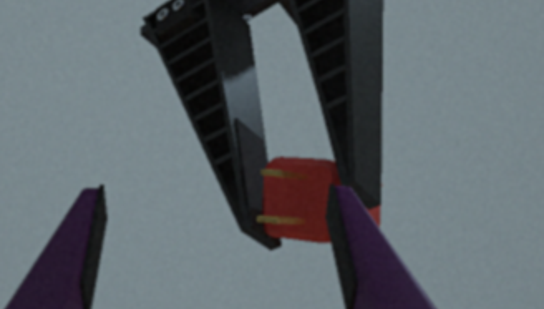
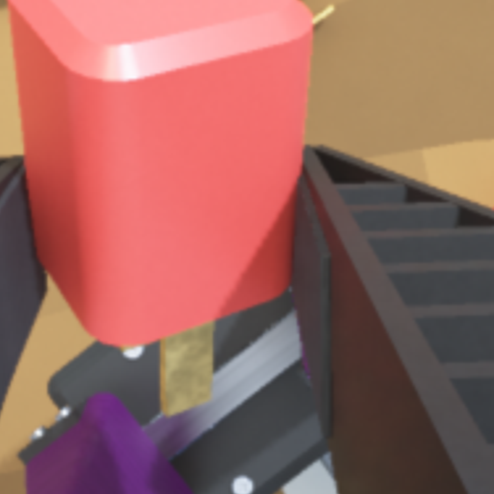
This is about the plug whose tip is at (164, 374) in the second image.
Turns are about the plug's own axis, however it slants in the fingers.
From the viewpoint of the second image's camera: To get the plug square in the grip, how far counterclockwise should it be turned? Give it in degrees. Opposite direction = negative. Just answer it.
-27

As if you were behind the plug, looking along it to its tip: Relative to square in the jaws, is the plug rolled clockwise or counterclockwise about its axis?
counterclockwise

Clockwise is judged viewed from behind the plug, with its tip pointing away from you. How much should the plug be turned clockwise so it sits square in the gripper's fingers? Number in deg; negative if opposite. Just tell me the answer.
27

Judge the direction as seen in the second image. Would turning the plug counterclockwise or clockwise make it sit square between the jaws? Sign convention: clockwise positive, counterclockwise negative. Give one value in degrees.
27
